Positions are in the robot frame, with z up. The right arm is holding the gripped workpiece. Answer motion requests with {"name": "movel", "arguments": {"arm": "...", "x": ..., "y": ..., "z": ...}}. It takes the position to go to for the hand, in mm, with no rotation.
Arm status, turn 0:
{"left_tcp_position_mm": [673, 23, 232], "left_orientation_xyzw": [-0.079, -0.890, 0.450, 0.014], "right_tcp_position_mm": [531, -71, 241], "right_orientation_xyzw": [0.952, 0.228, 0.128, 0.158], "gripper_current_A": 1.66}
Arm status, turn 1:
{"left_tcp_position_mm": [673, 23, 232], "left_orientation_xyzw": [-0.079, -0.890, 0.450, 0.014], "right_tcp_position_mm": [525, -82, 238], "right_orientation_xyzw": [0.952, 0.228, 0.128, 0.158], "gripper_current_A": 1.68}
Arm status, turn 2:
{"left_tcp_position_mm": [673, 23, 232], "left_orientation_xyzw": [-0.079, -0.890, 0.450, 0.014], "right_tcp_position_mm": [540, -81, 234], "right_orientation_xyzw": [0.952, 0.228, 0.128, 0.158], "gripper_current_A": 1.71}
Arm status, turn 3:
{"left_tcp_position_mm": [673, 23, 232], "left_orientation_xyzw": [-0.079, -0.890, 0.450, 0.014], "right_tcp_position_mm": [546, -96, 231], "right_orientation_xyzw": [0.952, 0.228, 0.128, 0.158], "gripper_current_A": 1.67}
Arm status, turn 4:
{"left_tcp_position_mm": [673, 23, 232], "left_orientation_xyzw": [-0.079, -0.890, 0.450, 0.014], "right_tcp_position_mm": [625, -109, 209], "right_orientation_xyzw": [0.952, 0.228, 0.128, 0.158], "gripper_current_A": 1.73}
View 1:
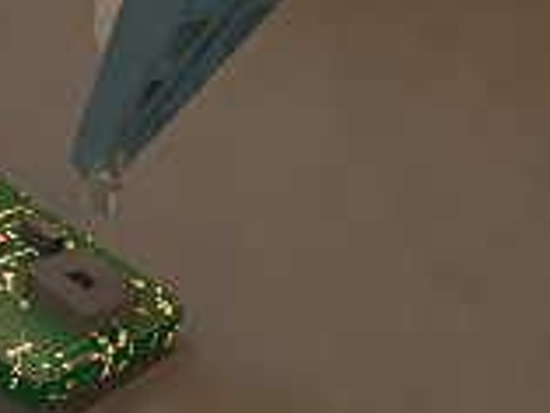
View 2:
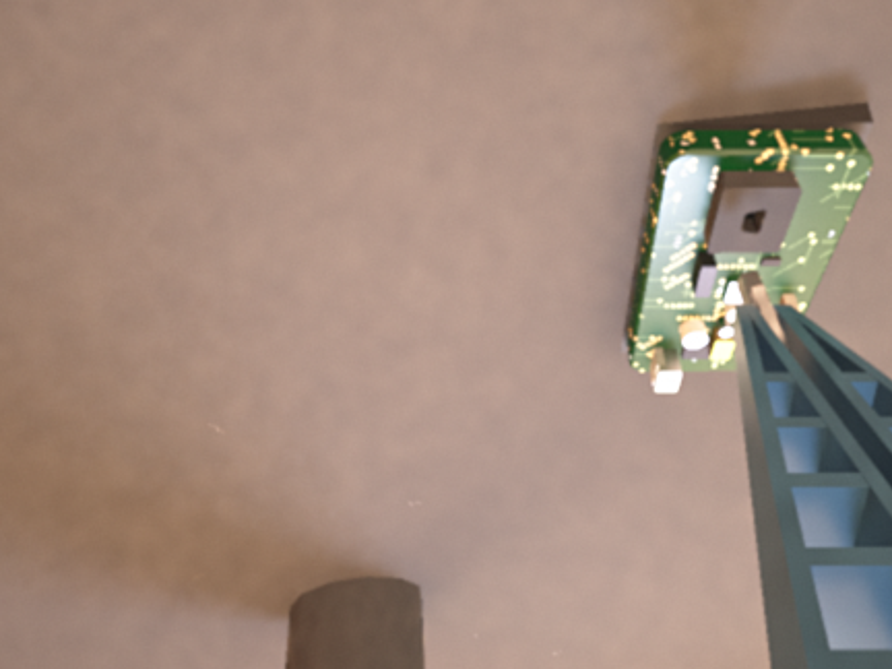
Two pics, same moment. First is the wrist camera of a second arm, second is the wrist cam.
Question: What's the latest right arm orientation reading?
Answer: [0.952, 0.228, 0.128, 0.158]
